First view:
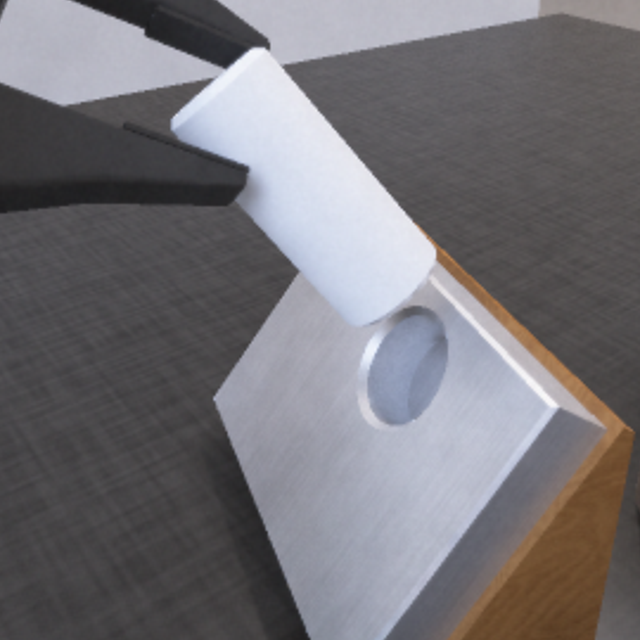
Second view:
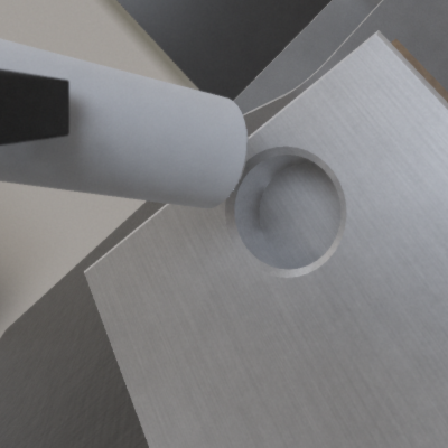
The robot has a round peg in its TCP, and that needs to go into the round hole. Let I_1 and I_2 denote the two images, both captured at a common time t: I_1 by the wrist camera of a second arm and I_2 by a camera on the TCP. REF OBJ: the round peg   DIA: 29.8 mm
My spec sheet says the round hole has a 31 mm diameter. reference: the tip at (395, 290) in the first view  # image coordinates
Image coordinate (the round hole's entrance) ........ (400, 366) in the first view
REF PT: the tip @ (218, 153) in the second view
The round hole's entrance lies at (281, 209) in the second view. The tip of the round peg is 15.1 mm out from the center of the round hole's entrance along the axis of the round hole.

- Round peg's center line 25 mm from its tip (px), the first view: (333, 219)
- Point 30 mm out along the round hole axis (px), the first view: (315, 329)
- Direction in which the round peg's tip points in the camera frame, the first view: [0.63, 0.73, 0.25]
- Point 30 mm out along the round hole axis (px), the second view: (228, 200)
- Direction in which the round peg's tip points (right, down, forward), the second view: [0.86, 0.20, 0.47]
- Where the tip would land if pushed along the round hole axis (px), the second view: (244, 161)
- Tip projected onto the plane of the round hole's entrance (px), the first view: (435, 310)
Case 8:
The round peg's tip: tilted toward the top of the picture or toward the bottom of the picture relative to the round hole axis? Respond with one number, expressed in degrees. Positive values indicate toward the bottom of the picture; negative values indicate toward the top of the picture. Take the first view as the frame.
+21
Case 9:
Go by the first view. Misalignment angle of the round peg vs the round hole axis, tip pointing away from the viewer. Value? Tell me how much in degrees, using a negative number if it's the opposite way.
-15
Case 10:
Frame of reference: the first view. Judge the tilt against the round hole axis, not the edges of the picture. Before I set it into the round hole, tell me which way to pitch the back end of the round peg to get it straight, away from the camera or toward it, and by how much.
Toward the camera by 15°
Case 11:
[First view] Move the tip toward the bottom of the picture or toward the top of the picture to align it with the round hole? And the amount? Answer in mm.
17.6 mm down
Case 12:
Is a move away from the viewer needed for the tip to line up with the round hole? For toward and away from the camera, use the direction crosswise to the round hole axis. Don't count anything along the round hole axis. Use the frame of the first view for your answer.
Yes
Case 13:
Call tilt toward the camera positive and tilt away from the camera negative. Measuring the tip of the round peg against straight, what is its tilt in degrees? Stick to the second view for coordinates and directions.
+25°
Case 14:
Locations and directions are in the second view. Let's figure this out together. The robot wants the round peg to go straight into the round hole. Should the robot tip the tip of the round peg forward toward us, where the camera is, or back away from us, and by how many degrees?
Back away from us, 25 degrees.
